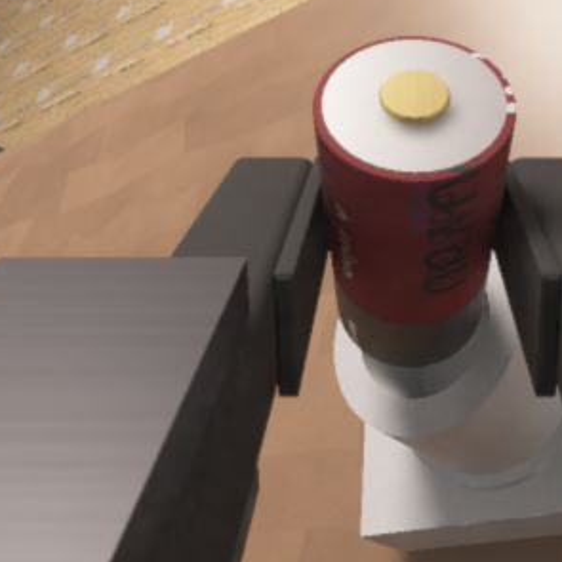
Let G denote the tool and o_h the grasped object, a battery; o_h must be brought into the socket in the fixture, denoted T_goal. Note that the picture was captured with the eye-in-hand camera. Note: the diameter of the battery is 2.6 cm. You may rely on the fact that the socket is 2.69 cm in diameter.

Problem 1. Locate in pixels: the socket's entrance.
[422, 321]

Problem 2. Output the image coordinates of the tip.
[409, 296]

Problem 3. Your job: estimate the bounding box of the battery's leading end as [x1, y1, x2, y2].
[337, 234, 482, 368]

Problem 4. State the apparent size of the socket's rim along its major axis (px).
152 px

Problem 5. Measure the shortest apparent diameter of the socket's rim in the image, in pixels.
120 px

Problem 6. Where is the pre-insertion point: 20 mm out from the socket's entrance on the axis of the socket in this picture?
[363, 274]

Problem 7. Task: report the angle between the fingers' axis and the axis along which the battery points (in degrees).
59°

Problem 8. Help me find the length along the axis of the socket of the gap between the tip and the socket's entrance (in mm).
6 mm

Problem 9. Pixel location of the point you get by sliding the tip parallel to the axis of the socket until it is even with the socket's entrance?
[427, 310]

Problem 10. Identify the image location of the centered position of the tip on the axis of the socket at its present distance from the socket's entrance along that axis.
[404, 307]

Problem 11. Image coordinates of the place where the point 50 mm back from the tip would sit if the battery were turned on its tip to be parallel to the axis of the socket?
[223, 143]

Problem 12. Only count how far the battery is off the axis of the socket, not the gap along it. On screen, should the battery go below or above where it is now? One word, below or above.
below

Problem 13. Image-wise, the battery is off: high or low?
High

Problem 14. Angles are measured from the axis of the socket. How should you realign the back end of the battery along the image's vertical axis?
Tilt it down

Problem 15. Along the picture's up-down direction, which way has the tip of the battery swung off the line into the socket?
Downward

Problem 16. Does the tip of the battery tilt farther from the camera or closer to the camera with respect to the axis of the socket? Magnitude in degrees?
Farther, 21°

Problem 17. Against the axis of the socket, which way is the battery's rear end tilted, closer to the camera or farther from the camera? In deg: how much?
Closer, 21°
